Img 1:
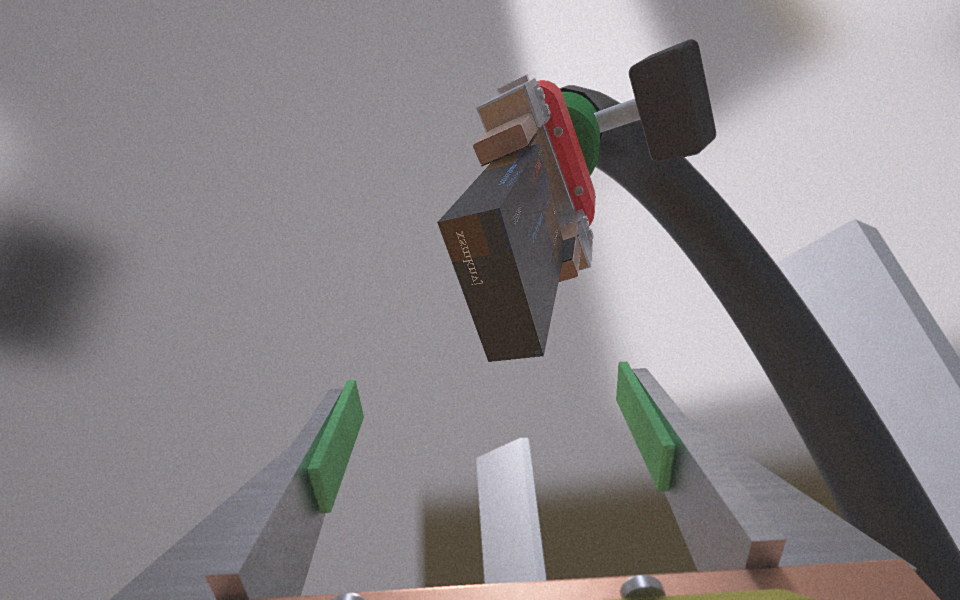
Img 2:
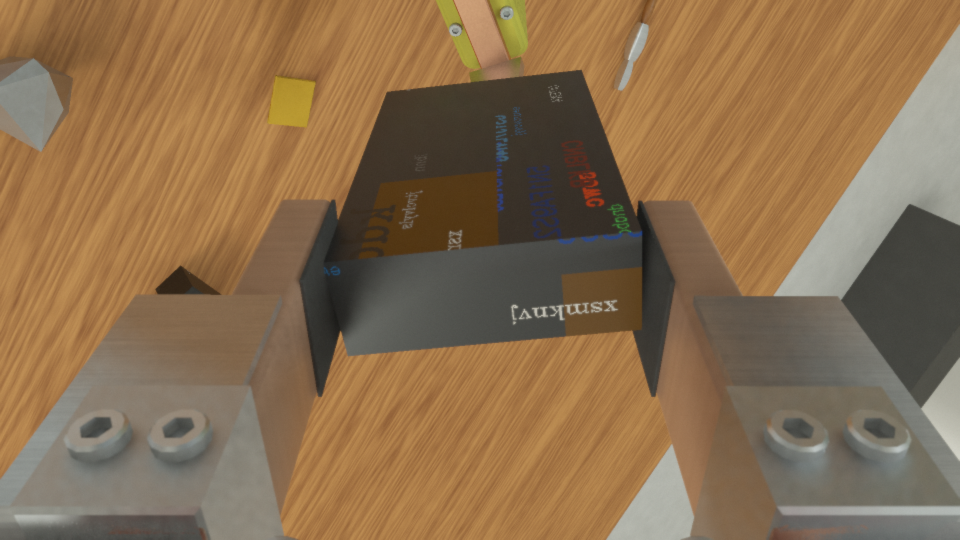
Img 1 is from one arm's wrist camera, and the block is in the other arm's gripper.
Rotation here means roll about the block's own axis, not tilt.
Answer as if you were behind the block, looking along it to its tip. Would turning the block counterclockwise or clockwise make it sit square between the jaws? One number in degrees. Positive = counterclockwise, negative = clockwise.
-7

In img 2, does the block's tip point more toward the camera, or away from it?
away

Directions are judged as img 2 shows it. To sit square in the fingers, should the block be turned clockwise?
yes

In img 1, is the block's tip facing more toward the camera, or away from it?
toward
